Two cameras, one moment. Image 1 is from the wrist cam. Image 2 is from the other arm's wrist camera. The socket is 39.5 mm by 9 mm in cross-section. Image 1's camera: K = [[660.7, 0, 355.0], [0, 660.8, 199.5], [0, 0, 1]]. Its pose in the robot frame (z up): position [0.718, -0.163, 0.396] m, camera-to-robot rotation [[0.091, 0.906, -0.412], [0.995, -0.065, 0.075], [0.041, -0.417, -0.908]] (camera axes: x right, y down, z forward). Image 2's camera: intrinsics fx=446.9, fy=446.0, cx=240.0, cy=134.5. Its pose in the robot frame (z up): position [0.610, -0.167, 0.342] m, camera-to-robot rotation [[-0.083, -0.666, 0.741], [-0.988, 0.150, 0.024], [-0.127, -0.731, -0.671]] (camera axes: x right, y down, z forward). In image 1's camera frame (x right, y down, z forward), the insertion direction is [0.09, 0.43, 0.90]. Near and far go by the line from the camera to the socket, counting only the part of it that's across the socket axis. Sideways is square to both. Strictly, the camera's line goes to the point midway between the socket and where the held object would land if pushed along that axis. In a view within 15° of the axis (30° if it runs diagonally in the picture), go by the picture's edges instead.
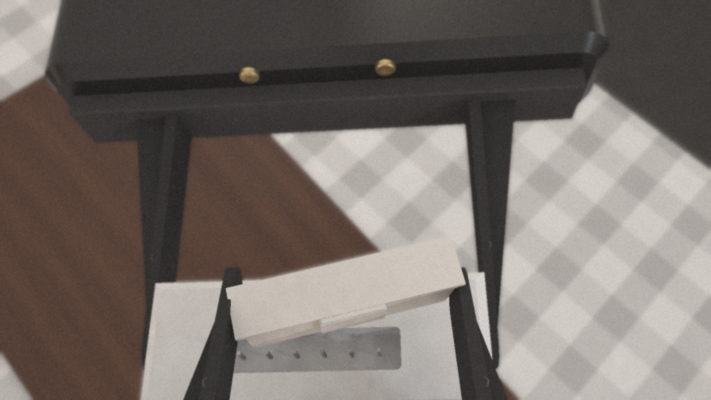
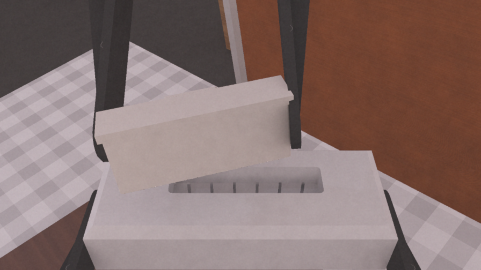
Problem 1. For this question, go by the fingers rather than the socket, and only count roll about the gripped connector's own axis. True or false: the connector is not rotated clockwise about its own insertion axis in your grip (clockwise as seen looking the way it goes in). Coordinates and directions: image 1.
True

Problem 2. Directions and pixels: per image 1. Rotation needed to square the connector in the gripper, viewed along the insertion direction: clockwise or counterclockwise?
Clockwise

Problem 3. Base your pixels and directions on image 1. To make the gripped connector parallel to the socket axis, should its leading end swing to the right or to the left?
Right

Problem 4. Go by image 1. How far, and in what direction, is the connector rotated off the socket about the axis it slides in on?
13 degrees counterclockwise

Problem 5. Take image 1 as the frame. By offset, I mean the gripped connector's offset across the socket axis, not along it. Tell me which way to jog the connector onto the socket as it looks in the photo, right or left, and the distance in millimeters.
Left, 11.3 millimeters

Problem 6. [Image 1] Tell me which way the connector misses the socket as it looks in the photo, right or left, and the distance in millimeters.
Right, 11.3 millimeters

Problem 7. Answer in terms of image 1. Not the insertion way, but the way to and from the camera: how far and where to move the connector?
1.2 mm closer to the camera

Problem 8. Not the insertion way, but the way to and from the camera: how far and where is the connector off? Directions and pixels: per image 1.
1.2 mm too far from the camera

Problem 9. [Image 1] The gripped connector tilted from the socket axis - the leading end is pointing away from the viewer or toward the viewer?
Away
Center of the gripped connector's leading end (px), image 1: (346, 303)
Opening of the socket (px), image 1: (307, 350)
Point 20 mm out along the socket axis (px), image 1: (290, 325)
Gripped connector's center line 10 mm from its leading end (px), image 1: (346, 293)
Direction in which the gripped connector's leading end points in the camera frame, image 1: [-0.01, 0.33, 0.94]
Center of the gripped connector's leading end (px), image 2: (205, 164)
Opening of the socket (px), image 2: (245, 179)
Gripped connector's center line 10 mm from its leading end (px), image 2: (198, 129)
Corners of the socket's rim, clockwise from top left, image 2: (171, 166), (319, 166), (324, 193), (167, 193)
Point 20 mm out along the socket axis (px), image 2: (246, 122)
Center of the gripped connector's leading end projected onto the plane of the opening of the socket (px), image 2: (207, 198)
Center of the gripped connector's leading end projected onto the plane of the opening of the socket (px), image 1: (352, 319)

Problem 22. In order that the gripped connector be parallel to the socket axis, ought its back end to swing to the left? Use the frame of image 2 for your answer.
No
